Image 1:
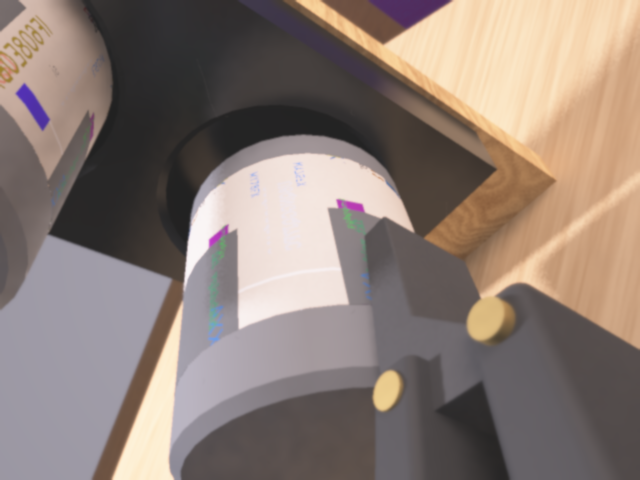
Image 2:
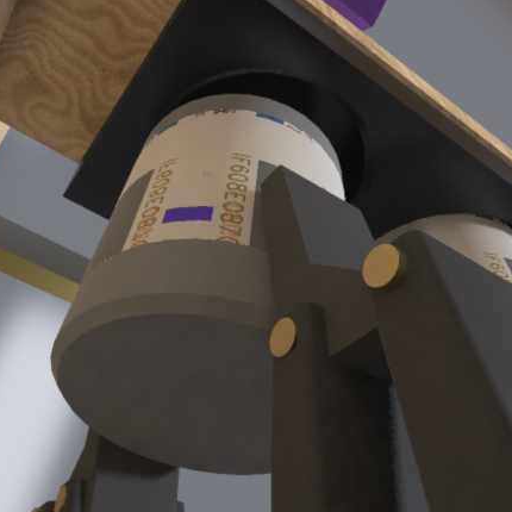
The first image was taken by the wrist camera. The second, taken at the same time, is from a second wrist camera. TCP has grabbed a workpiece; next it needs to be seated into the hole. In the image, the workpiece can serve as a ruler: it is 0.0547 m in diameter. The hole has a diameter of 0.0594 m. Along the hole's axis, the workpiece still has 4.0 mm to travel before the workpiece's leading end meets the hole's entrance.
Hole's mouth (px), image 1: [277, 211]
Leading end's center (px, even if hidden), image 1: [297, 221]
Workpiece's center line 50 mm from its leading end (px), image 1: [322, 389]
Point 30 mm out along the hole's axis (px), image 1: [278, 296]
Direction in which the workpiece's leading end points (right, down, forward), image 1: [-0.13, -0.68, 0.73]
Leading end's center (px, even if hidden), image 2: [238, 181]
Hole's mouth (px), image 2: [257, 174]
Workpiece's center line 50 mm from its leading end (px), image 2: [214, 335]
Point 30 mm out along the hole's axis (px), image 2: [257, 250]
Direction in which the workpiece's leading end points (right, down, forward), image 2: [0.13, -0.61, 0.78]
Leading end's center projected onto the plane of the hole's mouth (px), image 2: [239, 172]
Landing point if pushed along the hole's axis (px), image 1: [296, 212]
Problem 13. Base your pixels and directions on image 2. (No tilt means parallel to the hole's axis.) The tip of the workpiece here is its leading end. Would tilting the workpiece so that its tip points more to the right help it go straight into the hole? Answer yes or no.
no
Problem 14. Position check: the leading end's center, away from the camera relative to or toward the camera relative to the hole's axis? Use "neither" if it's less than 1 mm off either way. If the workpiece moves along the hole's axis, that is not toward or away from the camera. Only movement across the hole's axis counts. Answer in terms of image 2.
neither
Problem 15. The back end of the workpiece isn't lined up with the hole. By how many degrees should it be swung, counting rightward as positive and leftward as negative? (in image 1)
-4°
